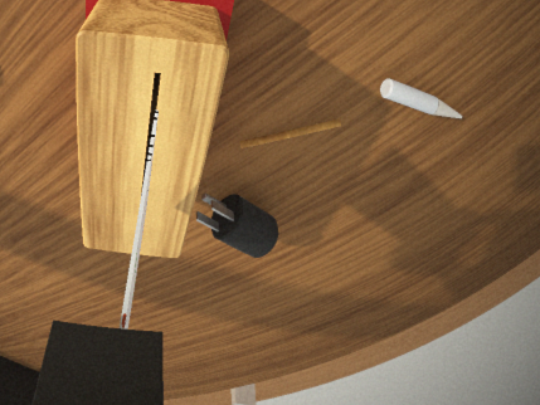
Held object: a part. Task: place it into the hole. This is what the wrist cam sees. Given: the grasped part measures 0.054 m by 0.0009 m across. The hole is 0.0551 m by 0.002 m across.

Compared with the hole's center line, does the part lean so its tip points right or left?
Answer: Right
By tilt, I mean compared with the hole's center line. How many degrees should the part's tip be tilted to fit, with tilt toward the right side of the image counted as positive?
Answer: -3°
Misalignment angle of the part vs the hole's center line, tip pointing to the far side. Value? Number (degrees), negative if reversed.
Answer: -12
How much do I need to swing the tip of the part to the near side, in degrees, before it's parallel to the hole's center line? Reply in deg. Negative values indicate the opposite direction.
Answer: -12
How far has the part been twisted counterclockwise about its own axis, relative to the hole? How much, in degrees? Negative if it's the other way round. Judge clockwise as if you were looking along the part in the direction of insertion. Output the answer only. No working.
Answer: 0
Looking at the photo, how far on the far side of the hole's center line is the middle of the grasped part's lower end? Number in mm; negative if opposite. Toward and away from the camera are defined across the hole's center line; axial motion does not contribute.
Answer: 1
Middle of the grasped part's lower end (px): (150, 168)
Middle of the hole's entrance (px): (149, 143)
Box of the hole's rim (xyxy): [140, 73, 160, 196]
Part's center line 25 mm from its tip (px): (139, 238)
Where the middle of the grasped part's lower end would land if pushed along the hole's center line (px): (152, 144)
